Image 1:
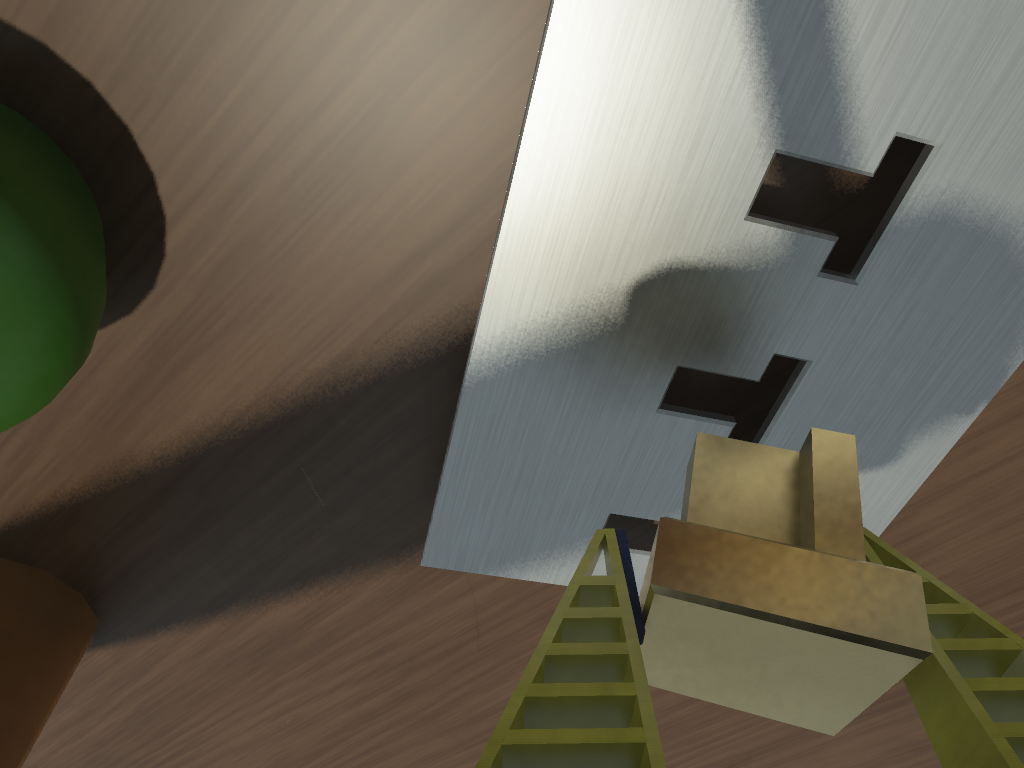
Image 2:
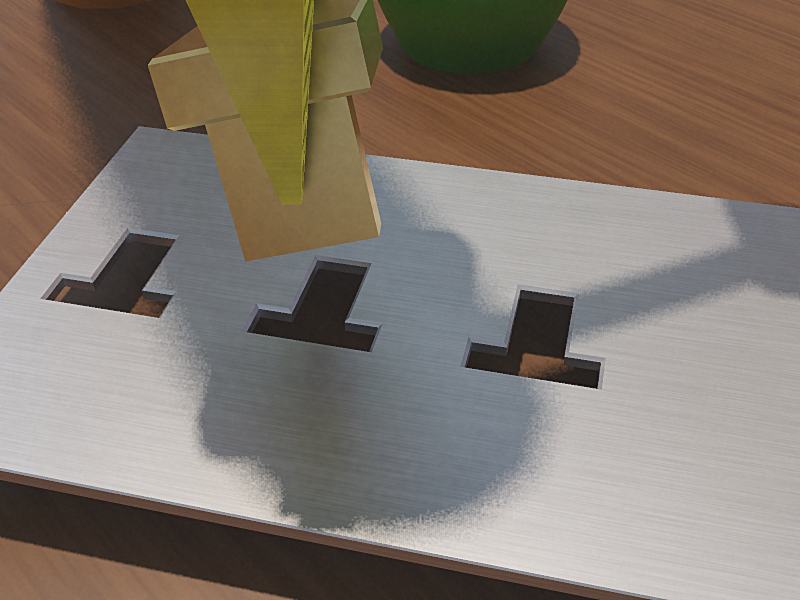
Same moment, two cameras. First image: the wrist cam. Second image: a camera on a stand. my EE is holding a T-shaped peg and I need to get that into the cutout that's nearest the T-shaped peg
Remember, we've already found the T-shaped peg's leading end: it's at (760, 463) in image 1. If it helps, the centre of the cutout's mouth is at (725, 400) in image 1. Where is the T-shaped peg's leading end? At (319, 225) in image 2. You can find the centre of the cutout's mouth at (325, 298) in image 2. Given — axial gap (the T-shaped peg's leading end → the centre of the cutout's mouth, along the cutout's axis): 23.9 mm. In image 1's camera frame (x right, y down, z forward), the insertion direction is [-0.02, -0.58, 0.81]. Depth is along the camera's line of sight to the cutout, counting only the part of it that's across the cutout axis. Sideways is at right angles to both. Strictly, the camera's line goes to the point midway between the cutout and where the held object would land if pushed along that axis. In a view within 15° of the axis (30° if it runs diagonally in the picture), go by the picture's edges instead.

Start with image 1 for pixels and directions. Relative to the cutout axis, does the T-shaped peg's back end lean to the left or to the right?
left

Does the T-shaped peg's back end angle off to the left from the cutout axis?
yes

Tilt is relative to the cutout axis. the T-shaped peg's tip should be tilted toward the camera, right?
no

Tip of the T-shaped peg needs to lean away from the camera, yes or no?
Yes

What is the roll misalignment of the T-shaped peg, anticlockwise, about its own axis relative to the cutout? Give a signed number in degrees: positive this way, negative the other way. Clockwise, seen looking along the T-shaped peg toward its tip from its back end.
13

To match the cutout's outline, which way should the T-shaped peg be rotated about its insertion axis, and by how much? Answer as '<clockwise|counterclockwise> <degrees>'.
clockwise 13
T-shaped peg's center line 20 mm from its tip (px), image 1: (757, 538)
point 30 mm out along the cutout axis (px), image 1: (762, 482)
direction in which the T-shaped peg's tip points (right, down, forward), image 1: [0.27, -0.71, 0.65]
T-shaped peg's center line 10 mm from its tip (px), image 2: (309, 185)
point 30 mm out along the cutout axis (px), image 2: (318, 200)
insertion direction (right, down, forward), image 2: [0.01, 0.76, 0.65]
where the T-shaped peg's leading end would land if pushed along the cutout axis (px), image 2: (325, 302)
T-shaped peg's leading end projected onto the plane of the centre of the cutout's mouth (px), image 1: (730, 400)
